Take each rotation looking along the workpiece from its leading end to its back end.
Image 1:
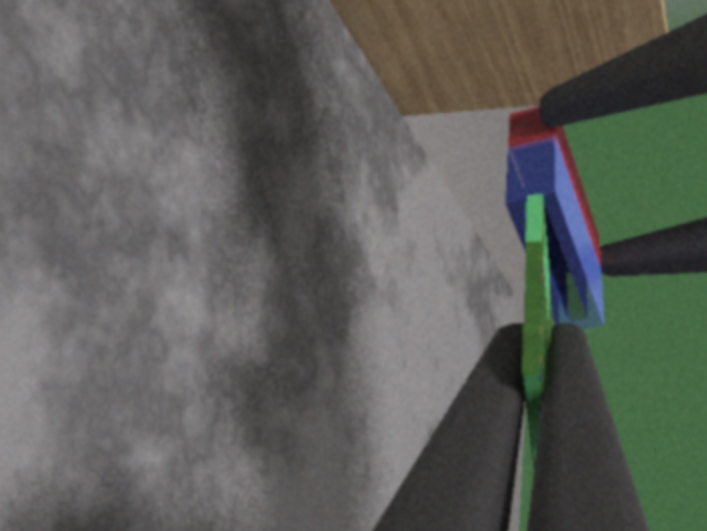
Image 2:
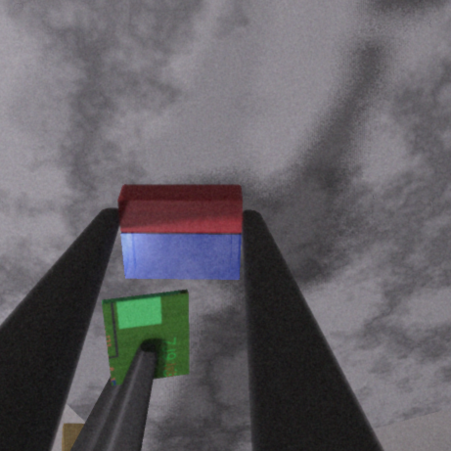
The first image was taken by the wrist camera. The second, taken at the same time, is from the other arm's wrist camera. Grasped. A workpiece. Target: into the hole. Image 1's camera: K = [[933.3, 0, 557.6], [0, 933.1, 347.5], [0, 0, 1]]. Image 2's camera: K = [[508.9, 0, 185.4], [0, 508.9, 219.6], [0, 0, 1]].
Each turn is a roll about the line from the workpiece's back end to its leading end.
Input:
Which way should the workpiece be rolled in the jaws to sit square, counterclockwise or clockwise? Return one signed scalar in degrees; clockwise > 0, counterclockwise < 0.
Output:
-0.1
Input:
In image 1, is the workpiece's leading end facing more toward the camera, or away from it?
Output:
away
